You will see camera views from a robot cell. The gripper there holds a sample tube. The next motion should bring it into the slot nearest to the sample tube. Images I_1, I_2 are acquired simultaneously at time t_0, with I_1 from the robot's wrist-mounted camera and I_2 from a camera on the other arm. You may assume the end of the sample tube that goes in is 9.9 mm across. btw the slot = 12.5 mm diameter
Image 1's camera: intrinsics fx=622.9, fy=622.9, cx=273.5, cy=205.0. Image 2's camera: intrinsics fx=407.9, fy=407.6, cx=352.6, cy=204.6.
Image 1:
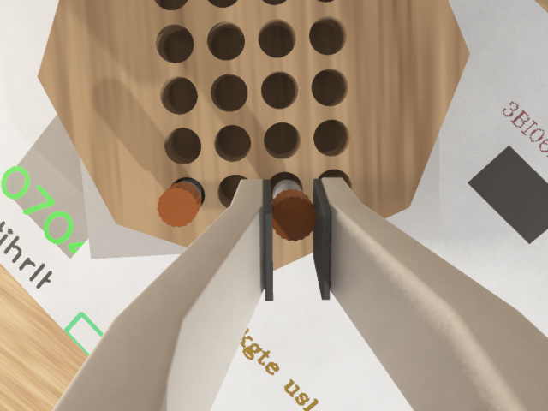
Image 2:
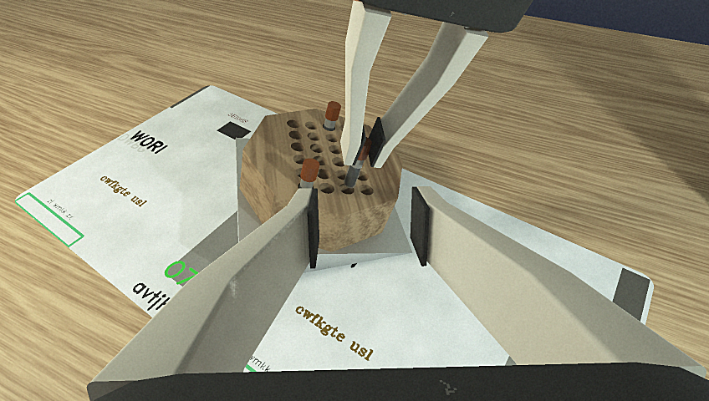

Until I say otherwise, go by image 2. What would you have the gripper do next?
It's lined up and straight, so push it straight in.
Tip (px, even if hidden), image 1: [287, 193]
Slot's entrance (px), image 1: [284, 189]
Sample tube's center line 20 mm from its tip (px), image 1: [289, 203]
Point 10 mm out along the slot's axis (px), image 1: [285, 194]
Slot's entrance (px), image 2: [346, 188]
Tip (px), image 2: [349, 184]
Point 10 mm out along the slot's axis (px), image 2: [349, 179]
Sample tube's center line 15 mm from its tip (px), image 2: [354, 170]
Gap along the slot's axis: 6 mm
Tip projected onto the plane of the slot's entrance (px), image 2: [347, 189]
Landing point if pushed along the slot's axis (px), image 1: [286, 191]
